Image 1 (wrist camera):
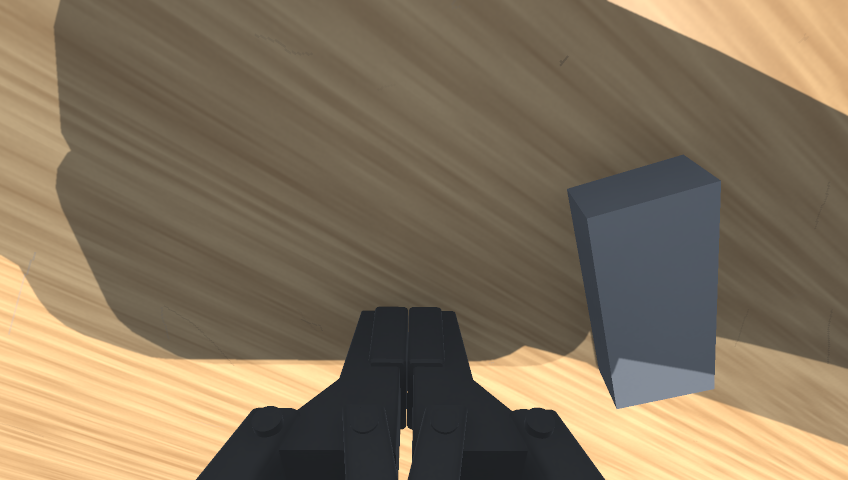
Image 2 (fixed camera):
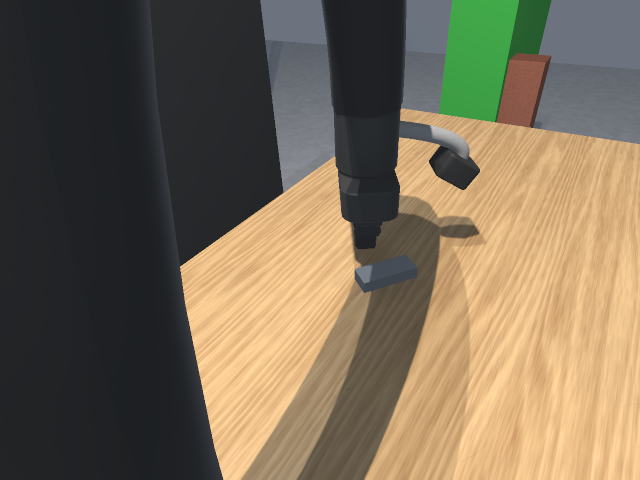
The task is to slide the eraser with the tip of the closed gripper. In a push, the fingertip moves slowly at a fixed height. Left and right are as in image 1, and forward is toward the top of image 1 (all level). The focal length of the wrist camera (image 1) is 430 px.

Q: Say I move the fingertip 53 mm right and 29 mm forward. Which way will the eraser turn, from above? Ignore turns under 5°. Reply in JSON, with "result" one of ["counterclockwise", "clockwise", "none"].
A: {"result": "clockwise"}
